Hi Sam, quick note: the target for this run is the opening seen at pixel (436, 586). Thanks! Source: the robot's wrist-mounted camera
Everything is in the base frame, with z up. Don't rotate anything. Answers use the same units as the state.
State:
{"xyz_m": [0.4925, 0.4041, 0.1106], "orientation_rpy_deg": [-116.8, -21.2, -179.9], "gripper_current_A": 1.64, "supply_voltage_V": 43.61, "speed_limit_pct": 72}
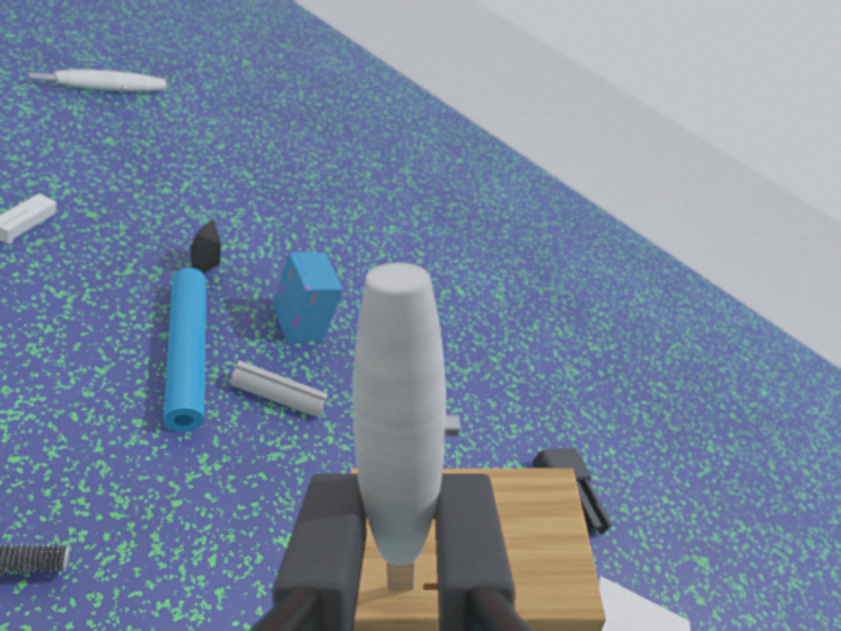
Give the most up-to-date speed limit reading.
72%
